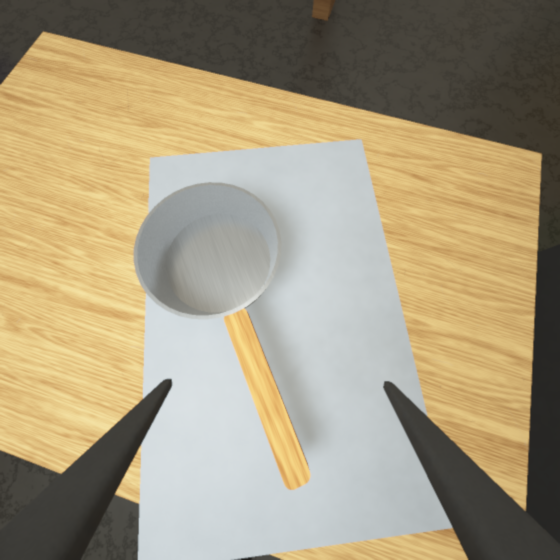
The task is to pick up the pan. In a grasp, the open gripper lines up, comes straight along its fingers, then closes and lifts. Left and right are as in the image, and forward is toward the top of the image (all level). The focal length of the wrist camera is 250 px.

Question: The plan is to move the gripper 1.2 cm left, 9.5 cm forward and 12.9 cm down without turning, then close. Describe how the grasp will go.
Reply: It swings in the fingers, since they grip too far from its center of mass.

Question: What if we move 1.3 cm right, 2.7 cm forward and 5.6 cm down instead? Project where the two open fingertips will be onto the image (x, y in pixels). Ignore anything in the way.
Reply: (229, 329) and (365, 330)

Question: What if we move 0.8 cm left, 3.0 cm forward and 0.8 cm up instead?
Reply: (153, 309) and (364, 312)

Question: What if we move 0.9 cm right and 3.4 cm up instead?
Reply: (157, 396) and (458, 400)

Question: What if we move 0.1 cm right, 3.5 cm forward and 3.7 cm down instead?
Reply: (204, 313) and (354, 315)

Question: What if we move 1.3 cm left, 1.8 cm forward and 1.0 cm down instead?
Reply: (158, 339) and (344, 341)

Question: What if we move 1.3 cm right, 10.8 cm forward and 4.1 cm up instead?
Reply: (192, 99) and (428, 103)

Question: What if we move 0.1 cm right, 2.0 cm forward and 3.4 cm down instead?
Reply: (201, 338) and (357, 340)
